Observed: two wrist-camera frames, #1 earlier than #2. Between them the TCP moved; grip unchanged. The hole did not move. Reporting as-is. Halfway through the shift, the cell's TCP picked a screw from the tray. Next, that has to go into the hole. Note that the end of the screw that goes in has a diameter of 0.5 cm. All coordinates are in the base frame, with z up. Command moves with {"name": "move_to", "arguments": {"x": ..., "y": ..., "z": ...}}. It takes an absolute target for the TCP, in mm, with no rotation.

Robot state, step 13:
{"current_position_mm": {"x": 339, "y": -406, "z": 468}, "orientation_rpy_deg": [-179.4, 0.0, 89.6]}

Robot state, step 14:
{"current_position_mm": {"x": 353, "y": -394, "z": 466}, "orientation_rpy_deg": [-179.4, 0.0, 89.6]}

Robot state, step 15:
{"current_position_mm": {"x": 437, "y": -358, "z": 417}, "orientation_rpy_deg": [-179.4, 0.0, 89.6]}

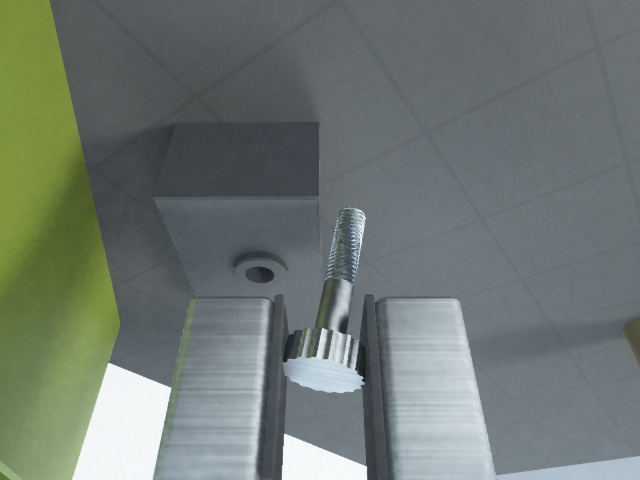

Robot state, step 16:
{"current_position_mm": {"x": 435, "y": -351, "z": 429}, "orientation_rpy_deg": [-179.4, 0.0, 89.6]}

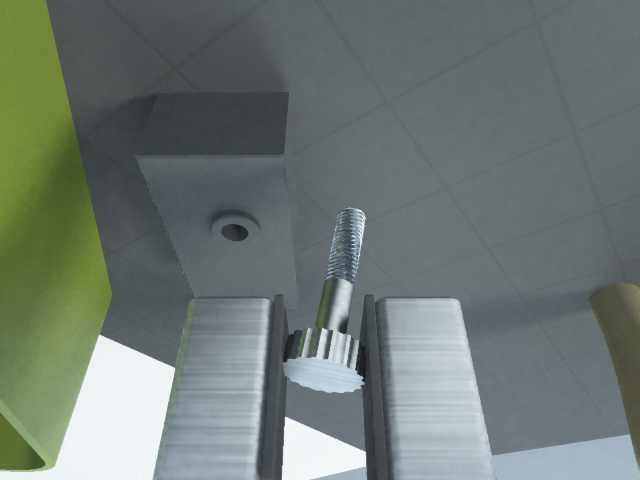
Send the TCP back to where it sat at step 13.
{"name": "move_to", "arguments": {"x": 339, "y": -406, "z": 468}}

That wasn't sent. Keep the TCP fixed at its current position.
{"name": "move_to", "arguments": {"x": 435, "y": -351, "z": 429}}
